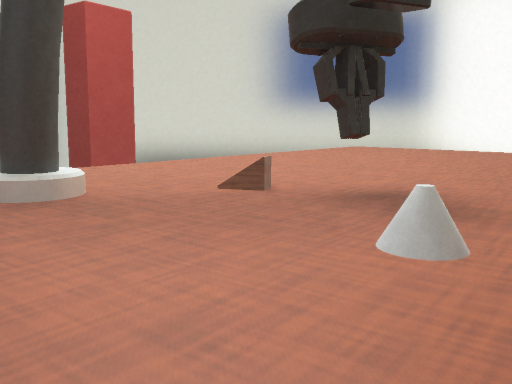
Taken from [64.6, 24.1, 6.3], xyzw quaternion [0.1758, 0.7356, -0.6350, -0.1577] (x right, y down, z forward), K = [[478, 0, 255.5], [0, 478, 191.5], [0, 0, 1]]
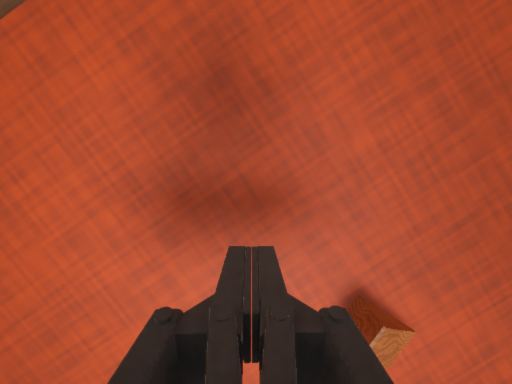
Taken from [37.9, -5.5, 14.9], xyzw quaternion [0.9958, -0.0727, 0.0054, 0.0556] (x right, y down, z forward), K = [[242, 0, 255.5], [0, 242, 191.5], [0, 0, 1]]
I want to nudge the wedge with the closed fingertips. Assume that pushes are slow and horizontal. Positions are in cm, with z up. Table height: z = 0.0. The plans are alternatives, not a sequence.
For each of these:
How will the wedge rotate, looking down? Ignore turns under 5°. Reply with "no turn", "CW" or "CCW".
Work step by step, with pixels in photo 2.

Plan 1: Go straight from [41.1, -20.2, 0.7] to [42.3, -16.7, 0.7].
Center of mass: [373, 336]
Path: [333, 383] to [345, 331]
Looking along the push, its line passes 1.6 cm left of the center of mass.
Pushing on the left turns it clockwise.
Answer: CW

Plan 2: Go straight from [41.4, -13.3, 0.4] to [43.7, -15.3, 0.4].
Center of mass: [373, 336]
Path: [324, 279] to [363, 304]
Looking along the push, its line passes 1.3 cm left of the center of mass.
Pushing on the left turns it clockwise.
Answer: CW

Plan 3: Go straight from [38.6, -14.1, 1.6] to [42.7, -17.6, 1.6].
Center of mass: [373, 336]
Path: [284, 308] to [358, 352]
Looking along the push, its line passes 1.1 cm right of the center of mass.
Pushing on the right turns it counterclockwise.
Answer: CCW
